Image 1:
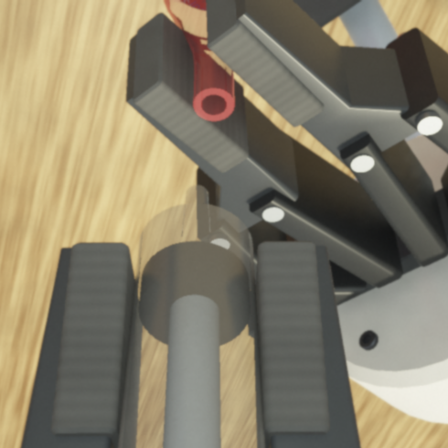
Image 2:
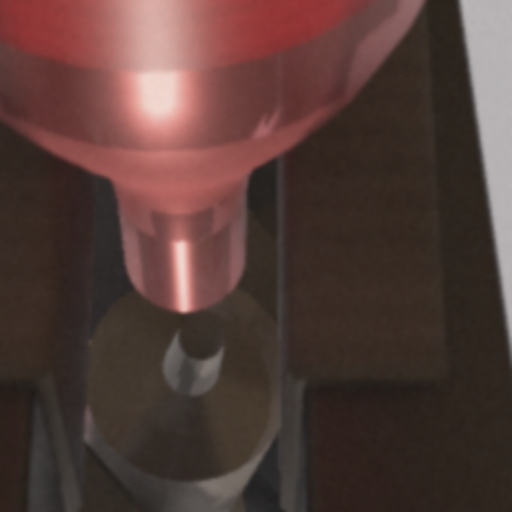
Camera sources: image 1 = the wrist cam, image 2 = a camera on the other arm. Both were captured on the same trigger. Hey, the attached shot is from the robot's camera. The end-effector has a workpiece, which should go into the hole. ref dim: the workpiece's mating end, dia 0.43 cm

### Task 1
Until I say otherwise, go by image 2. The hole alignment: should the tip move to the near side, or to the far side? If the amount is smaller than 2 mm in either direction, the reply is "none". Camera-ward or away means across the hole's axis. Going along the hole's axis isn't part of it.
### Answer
Near side
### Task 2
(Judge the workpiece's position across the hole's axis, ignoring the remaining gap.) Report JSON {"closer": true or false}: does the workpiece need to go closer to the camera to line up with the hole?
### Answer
{"closer": true}
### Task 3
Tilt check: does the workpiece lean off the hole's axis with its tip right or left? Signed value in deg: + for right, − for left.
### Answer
5
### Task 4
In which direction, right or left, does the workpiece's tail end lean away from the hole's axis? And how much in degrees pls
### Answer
5° left
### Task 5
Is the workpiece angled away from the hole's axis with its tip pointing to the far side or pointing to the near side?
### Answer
Near side
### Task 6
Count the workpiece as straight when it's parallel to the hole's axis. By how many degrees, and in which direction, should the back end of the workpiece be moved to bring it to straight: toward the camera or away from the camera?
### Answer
6°, toward the camera
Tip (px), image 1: (197,193)
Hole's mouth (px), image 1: (213,104)
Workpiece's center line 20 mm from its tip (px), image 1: (195,280)
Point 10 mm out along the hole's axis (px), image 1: (213,142)
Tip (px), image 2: (201,337)
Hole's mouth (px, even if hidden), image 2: (185,254)
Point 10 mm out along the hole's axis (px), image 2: (188,310)
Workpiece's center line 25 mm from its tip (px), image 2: (177,406)
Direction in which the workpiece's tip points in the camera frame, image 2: [0.10, -0.39, -0.91]
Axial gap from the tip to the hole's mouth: 24.5 mm
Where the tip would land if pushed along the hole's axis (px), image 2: (196,206)
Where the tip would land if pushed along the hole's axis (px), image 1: (199,95)
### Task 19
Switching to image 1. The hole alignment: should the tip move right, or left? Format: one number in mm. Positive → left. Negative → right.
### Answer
-2.6
